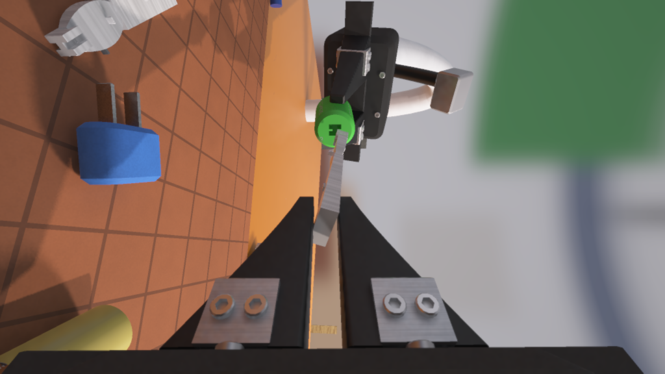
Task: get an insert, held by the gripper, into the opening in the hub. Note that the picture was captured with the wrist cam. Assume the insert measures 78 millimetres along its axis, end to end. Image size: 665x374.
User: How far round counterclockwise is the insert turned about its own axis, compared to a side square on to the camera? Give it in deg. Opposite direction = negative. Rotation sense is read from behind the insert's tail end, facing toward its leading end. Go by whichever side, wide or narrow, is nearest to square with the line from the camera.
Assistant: -6
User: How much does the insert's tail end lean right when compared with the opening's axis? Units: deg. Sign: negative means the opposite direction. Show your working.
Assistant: Leading end at (341, 135)
50 mm back along its center line: (331, 184)
If it were straight, that would be at (346, 184)
The difference has a component of 14.9 px left
At about 2.17 px/mm, that's 14.9 / 2.17 = 6.9 mm
Its tail end leans asin(6.9 / 50) = 8° that way, so its leading end points right
So: -8
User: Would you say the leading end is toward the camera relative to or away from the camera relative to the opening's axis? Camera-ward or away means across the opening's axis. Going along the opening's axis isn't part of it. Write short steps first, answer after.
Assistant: Leading end at (341, 135), opening at (335, 130)
Gap along the axis ≈ 11.2 mm
Pushed straight in, it lands at (340, 127)
Its miss has a component of 1.9 px toward the camera
Scale that way ≈ 1.43 px/mm
Offset = 1.9 / 1.43 = 1.3 mm
So: toward
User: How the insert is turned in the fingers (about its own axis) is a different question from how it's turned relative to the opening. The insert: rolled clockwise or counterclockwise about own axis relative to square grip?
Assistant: clockwise
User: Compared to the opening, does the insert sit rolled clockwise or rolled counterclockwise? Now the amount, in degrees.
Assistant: clockwise, 15°
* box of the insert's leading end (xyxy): [334, 128, 348, 142]
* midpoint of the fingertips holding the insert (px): (325, 204)
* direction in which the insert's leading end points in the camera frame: [0.13, -0.60, 0.79]
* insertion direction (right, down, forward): [-0.01, -0.60, 0.80]
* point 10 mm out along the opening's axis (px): (335, 137)
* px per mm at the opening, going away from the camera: 1.4
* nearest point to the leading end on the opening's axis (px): (335, 138)
